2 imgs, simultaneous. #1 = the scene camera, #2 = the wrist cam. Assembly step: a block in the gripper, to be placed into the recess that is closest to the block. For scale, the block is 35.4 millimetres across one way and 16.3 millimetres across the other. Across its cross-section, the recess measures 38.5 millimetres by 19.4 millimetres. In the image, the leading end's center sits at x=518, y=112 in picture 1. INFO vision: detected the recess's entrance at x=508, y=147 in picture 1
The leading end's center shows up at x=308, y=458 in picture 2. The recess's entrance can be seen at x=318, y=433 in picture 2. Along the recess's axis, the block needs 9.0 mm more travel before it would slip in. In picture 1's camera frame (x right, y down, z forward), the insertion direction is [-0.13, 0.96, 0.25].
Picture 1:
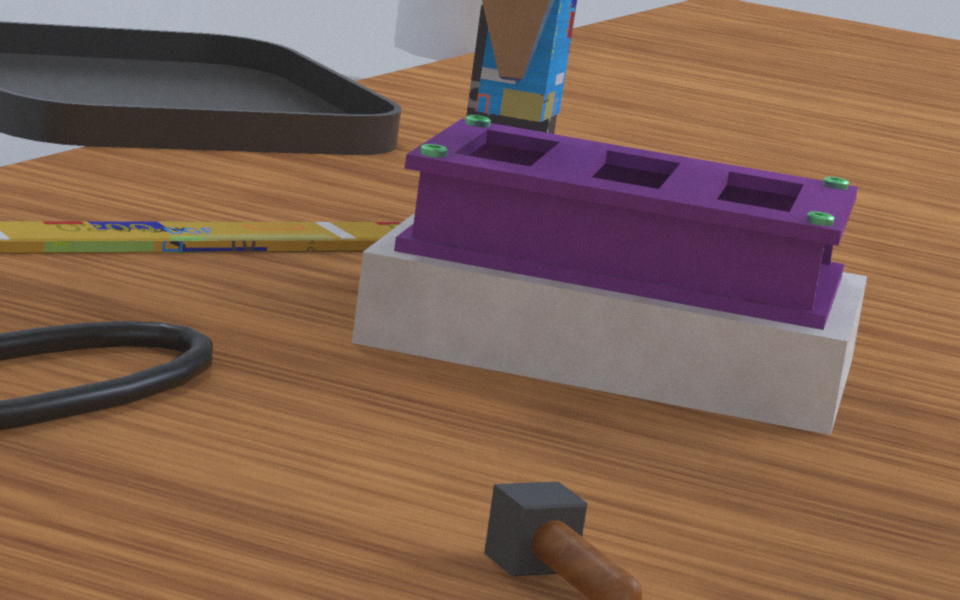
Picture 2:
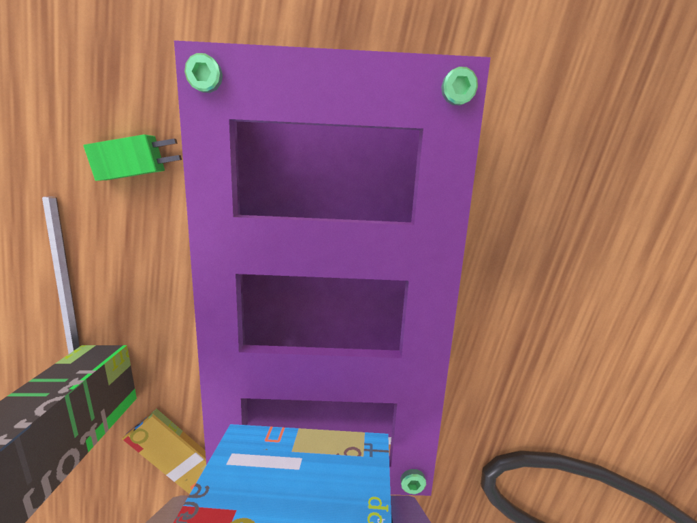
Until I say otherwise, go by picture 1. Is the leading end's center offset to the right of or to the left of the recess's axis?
right
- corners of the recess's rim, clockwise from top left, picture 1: x=453, y=153, x=487, y=129, x=559, y=142, x=530, y=166

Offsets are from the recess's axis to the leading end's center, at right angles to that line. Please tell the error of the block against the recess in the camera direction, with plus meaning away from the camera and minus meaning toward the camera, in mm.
+1 mm

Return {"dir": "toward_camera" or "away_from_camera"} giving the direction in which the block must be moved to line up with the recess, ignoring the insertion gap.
{"dir": "toward_camera"}

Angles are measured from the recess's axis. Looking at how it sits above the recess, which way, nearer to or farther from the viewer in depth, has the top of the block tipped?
Away from the viewer

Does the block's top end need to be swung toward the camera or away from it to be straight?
The top end needs to be swung toward the camera.

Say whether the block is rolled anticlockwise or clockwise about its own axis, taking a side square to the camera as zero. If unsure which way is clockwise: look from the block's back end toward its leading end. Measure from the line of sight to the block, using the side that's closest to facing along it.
clockwise
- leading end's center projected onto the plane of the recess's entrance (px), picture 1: x=513, y=147
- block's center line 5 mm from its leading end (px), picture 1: x=521, y=92

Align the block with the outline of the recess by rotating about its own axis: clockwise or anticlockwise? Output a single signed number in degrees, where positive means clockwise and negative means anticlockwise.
3

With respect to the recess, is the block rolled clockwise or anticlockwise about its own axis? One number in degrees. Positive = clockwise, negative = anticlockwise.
-3
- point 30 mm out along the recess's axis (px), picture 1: x=524, y=30
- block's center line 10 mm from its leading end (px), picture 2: x=299, y=498
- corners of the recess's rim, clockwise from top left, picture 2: x=240, y=398, x=397, y=403, x=391, y=466, x=243, y=462
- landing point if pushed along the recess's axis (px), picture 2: x=312, y=429
